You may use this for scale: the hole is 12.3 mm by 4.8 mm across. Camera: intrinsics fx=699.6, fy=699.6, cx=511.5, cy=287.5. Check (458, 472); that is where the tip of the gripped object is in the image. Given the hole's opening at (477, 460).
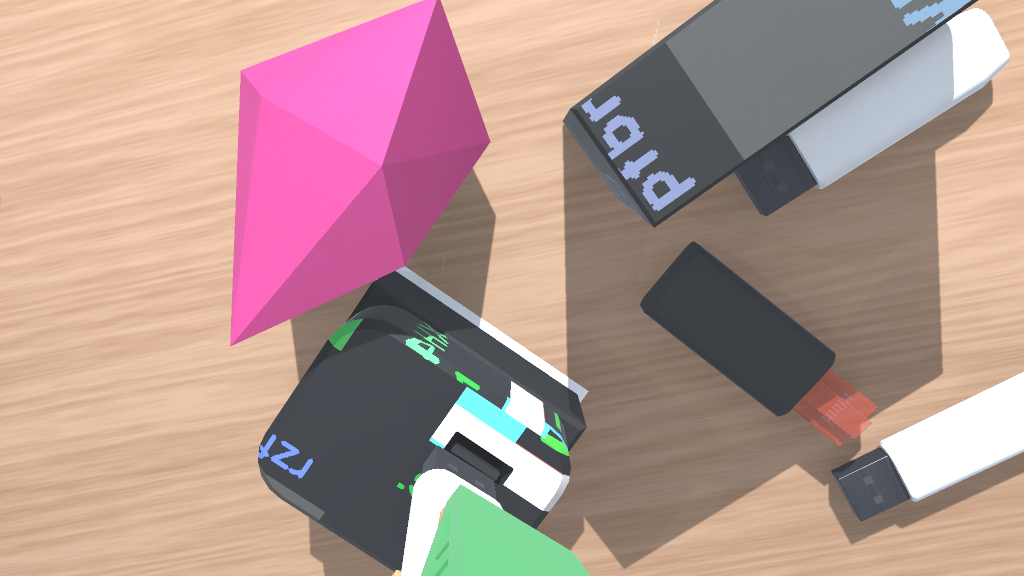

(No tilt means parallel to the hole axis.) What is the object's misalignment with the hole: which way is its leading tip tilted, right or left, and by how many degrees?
Left, 5 degrees
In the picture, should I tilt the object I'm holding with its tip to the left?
No
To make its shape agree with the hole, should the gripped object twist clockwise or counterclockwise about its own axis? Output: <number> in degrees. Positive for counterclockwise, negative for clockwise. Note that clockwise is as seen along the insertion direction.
0
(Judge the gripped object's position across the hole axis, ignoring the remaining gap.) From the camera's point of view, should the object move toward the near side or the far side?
Toward the near side.
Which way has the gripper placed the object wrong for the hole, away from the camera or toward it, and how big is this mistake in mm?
Away from the camera, 2.1 mm.
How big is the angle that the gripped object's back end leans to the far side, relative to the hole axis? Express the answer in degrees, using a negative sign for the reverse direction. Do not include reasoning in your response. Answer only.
-1
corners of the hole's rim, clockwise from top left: (456, 430), (514, 469), (499, 490), (441, 452)
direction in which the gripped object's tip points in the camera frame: [-0.08, -0.14, 0.99]
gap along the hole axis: 1.7 mm
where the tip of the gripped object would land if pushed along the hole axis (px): (459, 469)
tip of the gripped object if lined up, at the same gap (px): (477, 464)
